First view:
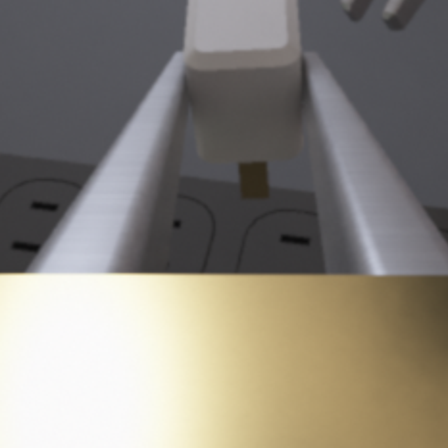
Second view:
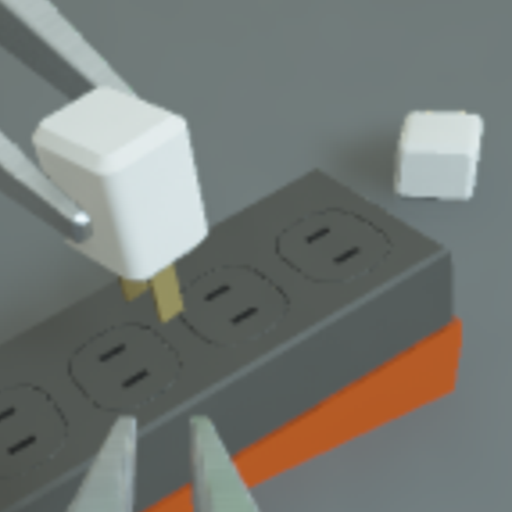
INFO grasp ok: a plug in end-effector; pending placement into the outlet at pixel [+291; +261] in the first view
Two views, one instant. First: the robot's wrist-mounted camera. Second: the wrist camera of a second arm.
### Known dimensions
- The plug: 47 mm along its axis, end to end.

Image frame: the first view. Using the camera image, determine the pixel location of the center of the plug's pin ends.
(255, 176)
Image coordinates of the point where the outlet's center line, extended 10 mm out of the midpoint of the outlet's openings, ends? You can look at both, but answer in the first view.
(291, 235)
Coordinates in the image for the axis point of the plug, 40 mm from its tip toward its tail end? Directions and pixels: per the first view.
(243, 40)
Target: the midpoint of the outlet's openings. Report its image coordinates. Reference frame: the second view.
(123, 365)
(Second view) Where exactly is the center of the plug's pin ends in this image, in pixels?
(154, 305)
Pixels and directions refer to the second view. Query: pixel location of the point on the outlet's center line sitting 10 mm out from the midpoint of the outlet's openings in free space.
(112, 336)
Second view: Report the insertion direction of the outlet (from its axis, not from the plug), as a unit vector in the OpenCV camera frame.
[0.24, 0.65, 0.72]
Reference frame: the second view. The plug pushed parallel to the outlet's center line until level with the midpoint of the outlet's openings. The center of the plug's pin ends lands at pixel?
(172, 364)
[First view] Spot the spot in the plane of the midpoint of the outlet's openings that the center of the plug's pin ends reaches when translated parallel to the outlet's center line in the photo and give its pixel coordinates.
(257, 227)
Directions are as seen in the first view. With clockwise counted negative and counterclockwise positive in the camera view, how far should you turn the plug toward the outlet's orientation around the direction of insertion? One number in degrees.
-11°
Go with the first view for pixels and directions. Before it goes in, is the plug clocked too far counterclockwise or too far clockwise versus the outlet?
counterclockwise
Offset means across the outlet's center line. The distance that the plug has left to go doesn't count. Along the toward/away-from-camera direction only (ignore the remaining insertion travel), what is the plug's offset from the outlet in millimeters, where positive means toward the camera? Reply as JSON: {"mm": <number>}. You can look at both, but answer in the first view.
{"mm": -10.1}
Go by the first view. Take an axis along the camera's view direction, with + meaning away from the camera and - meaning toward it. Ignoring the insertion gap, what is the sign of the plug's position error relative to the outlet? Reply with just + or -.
+
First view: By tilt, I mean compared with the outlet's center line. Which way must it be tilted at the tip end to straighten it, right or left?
left
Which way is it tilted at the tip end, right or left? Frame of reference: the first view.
right
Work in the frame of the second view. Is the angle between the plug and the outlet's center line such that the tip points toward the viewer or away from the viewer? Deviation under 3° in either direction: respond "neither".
neither
